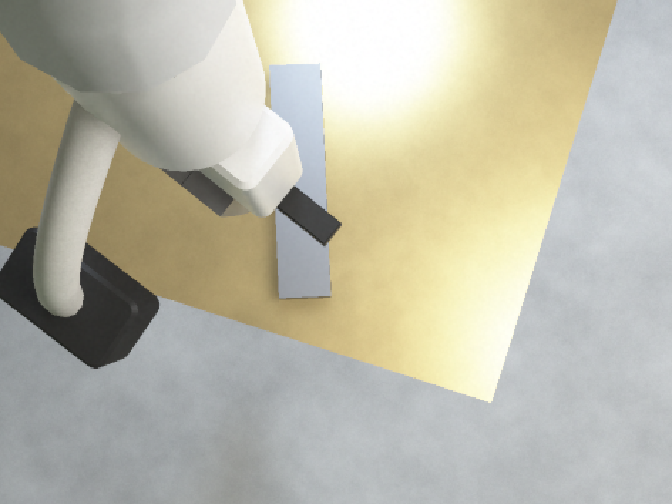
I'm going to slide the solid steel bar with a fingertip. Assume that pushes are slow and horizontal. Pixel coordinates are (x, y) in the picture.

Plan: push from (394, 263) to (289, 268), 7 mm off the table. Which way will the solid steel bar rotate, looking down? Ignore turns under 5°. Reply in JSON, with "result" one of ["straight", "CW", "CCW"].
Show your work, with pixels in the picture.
In the picture, it goes mostly left.
The center of mass is at (300, 182).
The push's line passes below the center of mass.
Pushing left, below the center of mass, turns it clockwise.
Answer: {"result": "CW"}
